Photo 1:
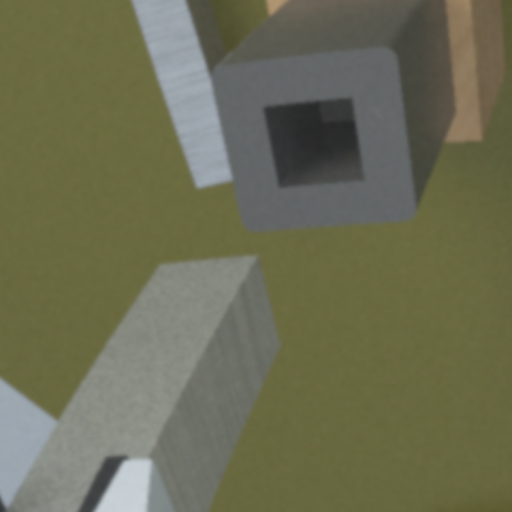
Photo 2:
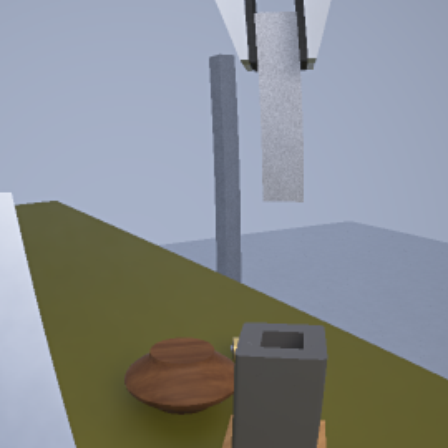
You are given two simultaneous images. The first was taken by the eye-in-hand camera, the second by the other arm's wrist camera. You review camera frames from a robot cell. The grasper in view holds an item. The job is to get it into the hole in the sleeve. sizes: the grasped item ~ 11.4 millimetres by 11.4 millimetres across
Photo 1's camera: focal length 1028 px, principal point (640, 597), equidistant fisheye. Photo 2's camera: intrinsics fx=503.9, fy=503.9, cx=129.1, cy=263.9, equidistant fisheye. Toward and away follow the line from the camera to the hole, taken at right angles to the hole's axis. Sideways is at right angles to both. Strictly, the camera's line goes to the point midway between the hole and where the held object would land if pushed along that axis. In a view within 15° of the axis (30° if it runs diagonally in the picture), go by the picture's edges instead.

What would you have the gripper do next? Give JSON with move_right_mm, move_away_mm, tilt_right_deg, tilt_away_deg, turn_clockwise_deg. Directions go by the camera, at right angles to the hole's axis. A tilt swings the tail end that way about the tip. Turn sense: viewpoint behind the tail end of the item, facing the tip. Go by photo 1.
{"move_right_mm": -0.6, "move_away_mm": 0.2, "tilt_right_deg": 0, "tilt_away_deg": 0, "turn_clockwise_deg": 0}
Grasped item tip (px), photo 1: (220, 305)
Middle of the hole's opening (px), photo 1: (314, 143)
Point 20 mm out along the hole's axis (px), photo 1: (272, 207)
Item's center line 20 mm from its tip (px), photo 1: (156, 422)
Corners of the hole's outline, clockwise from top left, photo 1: (262, 106), (352, 97), (364, 180), (279, 188)
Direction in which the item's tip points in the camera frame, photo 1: [0.00, -0.74, 0.67]
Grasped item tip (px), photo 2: (283, 199)
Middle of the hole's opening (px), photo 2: (282, 339)
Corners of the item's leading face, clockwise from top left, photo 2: (265, 196), (303, 197), (304, 202), (262, 201)
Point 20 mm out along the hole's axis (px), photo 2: (285, 275)
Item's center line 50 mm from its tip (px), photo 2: (276, 23)
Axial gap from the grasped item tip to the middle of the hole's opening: 42.4 mm
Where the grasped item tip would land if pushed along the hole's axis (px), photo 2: (280, 339)
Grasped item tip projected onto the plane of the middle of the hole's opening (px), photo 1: (318, 144)
